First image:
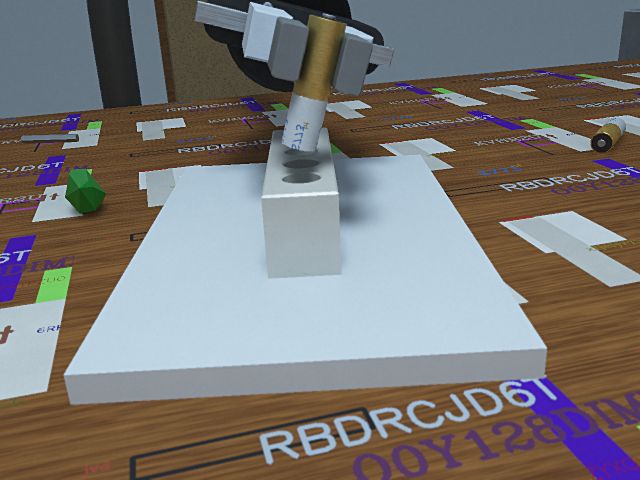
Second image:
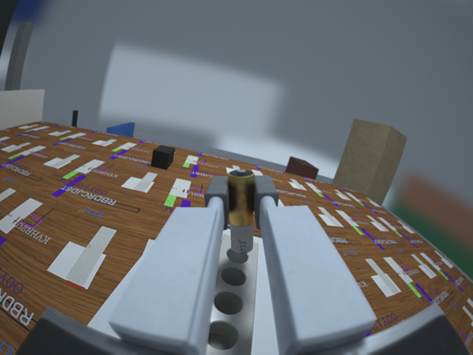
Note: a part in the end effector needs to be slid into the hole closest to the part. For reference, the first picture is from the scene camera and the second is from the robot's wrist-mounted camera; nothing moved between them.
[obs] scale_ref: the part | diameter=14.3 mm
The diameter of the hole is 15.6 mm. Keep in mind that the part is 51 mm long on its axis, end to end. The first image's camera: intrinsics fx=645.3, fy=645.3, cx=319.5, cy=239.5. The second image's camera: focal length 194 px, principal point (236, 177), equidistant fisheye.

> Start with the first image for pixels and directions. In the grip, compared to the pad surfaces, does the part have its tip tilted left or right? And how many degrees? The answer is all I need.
0.0 degrees
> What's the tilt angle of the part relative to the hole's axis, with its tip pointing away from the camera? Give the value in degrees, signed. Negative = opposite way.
-0.8
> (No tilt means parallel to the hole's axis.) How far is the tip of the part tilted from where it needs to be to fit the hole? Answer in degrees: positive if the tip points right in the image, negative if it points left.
-16.3°
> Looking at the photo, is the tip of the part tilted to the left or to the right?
To the left.
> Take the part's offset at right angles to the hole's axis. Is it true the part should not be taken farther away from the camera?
Yes
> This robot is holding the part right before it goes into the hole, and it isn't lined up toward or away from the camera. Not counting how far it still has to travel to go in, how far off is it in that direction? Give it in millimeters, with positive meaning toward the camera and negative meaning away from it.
-5 mm
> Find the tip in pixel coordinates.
(298, 146)
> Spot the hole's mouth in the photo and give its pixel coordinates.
(301, 177)
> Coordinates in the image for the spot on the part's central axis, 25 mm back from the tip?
(313, 84)
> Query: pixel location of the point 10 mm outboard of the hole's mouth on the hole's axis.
(299, 152)
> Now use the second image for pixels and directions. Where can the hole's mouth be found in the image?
(237, 254)
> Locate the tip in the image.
(242, 247)
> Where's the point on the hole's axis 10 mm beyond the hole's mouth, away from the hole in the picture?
(241, 244)
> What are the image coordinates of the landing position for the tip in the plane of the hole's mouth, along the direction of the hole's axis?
(237, 259)
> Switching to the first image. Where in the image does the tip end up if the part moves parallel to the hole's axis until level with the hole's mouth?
(300, 173)
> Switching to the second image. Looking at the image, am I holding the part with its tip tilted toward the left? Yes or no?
No
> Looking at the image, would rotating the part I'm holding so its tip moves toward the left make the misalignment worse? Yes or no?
No
